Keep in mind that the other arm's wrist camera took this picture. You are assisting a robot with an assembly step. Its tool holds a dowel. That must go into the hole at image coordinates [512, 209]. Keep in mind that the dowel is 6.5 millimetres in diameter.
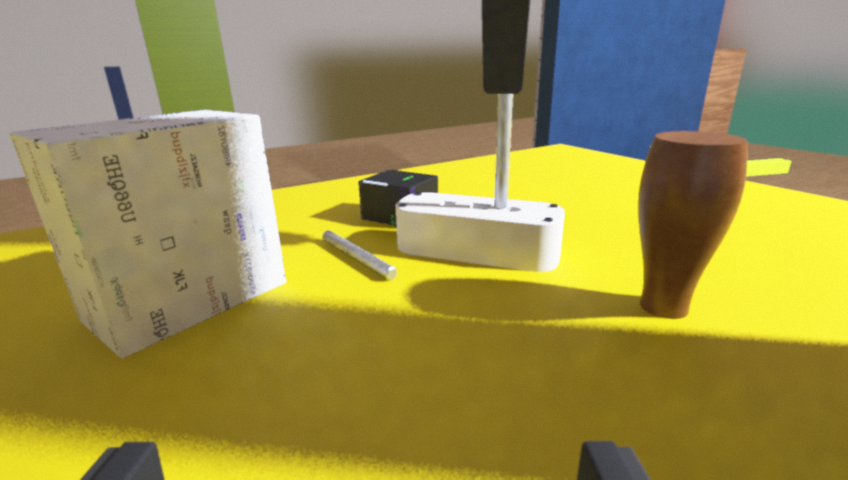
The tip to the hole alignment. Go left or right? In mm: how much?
Right, 6 mm
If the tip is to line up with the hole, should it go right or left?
Right
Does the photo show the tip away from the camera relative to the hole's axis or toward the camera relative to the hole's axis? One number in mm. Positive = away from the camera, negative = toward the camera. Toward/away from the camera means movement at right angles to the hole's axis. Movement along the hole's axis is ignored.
2
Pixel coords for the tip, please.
(500, 207)
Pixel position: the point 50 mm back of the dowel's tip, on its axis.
(505, 102)
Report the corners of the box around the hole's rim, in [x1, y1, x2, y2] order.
[503, 206, 521, 212]
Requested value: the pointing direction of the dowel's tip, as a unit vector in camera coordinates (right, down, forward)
[0.02, 0.92, 0.38]
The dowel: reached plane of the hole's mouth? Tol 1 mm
Yes
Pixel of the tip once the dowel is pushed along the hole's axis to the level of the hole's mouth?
(500, 207)
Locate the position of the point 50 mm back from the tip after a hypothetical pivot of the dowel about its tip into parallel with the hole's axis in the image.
(505, 102)
